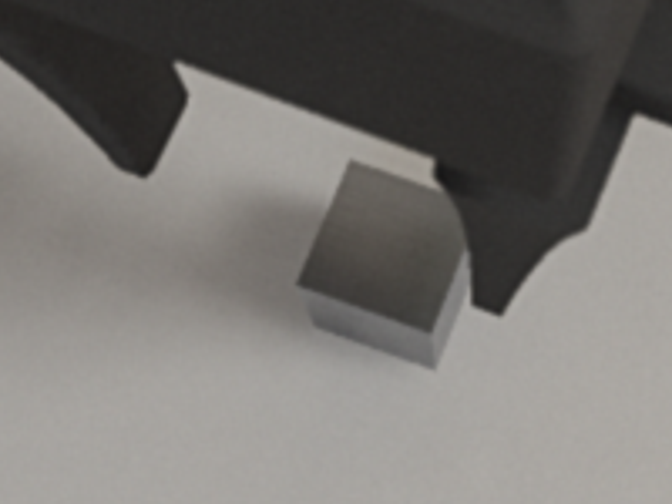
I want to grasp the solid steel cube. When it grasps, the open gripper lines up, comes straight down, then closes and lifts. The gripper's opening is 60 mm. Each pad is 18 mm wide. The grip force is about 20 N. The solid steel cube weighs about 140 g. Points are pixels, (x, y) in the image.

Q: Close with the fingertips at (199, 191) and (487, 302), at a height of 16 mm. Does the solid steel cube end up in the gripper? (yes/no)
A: yes
